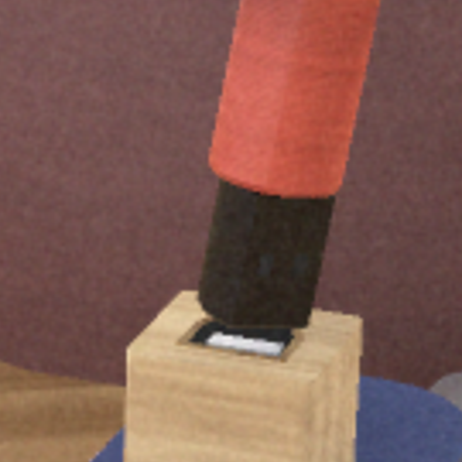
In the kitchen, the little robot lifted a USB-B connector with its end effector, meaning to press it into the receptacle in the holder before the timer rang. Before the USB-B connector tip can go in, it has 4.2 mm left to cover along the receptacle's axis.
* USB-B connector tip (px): (245, 315)
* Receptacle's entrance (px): (246, 334)
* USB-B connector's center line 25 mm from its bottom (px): (304, 28)
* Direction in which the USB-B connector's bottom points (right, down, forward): [-0.19, 0.91, 0.36]
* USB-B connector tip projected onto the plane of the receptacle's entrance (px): (243, 361)

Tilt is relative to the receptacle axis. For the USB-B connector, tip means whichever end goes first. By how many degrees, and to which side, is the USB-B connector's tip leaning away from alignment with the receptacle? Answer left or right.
8.6 degrees, left

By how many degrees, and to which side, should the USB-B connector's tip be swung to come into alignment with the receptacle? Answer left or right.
8.6 degrees, right

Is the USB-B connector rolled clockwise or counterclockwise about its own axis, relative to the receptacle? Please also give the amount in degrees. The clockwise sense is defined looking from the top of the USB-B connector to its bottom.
Counterclockwise, 50.7 degrees

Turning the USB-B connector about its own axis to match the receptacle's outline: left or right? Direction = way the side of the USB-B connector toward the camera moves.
Left

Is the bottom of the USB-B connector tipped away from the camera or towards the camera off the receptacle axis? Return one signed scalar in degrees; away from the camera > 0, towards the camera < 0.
-5.7

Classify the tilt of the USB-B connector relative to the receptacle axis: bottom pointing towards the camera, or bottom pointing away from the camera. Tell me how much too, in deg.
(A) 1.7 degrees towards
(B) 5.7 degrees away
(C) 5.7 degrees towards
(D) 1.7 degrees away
C

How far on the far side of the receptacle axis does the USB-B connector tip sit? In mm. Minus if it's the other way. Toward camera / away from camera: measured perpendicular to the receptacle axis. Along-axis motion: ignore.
-6.1

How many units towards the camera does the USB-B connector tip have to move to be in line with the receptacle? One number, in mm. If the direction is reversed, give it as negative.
-6.1
